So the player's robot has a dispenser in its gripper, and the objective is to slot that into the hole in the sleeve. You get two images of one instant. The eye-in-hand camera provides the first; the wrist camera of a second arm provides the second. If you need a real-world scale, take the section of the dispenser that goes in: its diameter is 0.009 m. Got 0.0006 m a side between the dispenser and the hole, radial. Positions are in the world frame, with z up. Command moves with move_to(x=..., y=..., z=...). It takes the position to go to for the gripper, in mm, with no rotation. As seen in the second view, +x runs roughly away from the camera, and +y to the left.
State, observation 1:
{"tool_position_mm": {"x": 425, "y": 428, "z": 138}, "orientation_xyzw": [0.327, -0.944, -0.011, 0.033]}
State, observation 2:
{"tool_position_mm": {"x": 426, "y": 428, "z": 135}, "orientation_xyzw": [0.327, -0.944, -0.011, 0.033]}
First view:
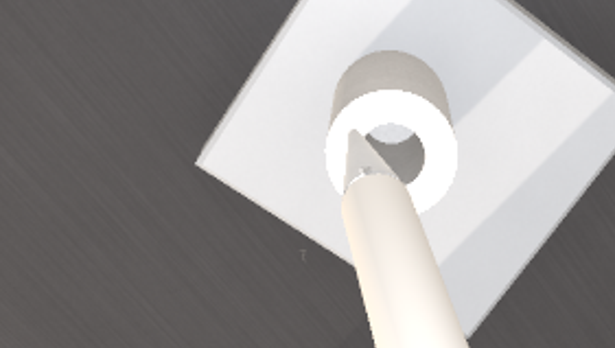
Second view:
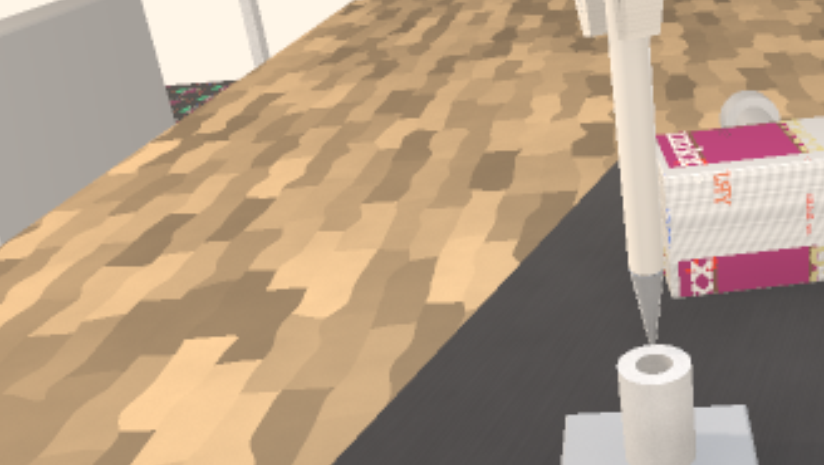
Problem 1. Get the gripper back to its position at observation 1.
move_to(x=425, y=428, z=138)
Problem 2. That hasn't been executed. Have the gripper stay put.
move_to(x=426, y=428, z=135)
